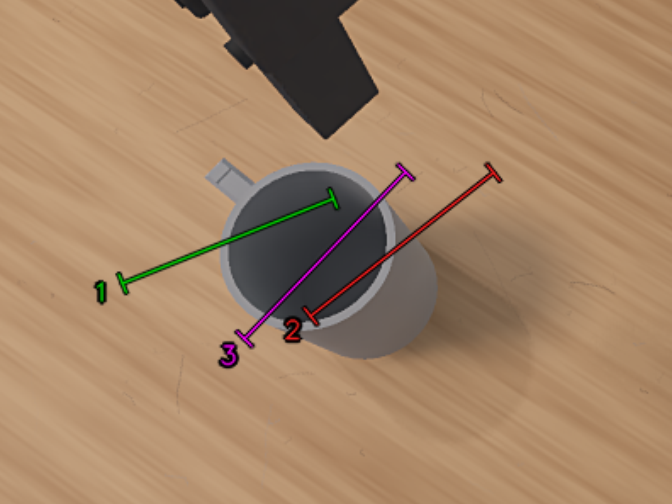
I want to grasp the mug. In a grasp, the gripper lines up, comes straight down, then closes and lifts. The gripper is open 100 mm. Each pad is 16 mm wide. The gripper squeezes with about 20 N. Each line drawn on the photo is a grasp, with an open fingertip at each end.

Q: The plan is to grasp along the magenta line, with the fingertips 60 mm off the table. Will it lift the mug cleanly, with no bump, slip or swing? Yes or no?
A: Yes
